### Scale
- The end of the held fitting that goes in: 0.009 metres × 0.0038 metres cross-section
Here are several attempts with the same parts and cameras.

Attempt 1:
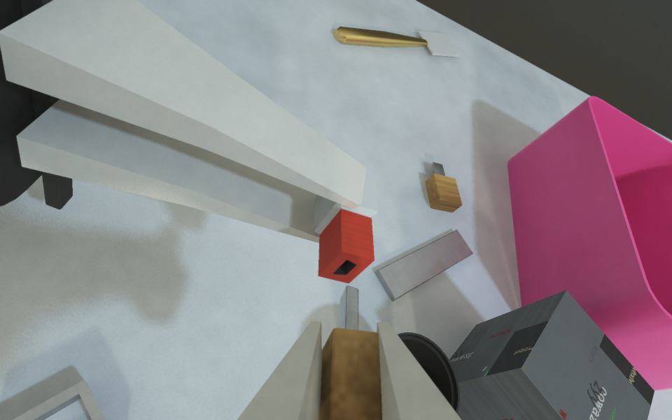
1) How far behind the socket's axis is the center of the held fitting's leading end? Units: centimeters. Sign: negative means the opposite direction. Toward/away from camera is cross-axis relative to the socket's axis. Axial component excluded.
-0.2

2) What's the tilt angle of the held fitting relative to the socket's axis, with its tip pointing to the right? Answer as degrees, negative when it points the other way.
2.3

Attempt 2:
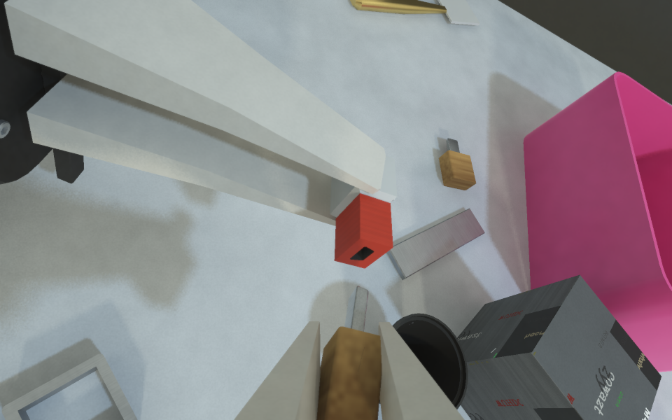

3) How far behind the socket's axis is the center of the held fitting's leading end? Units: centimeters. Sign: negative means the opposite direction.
0.2

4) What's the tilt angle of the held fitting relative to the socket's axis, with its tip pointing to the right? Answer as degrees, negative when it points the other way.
7.3

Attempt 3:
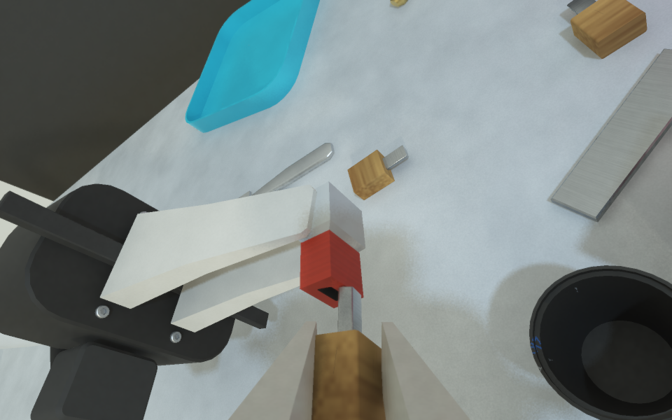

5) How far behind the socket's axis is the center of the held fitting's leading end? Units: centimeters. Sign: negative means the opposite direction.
-0.1

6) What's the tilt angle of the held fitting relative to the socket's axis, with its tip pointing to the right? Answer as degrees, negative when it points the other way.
3.3

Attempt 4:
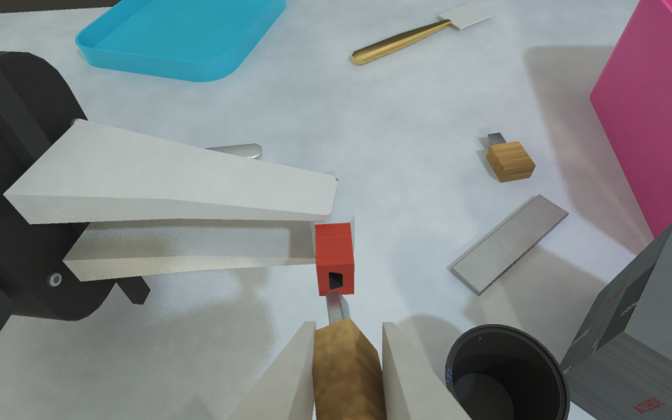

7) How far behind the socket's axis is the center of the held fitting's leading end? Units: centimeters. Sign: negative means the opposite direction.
0.2

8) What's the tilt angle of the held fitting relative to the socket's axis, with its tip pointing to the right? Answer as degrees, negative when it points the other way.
-4.7

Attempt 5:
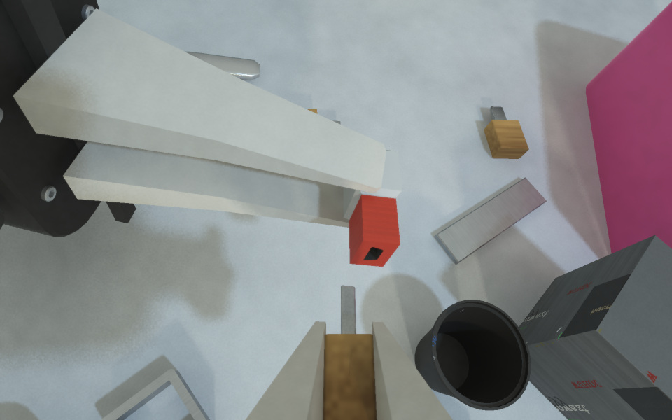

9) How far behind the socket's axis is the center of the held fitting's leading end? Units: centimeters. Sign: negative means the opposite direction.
-0.1

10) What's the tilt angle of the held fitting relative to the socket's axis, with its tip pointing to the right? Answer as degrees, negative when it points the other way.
0.0
